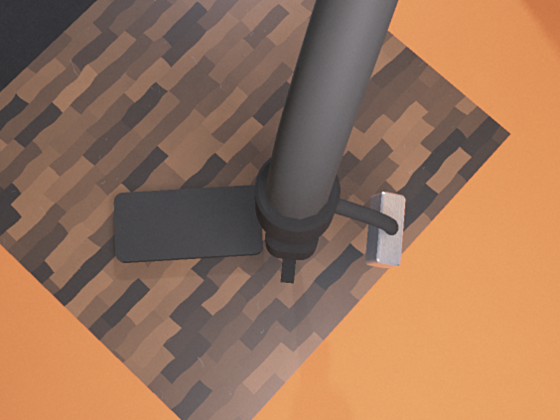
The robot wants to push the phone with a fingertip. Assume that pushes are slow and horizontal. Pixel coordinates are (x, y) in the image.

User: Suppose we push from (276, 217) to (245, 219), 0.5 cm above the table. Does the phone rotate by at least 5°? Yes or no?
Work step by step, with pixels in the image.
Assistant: In the image, it goes mostly left.
The center of mass is at (188, 223).
The push's line passes through the center of mass.
Pushing left, through the center of mass, slides it with almost no turn.
Answer: No
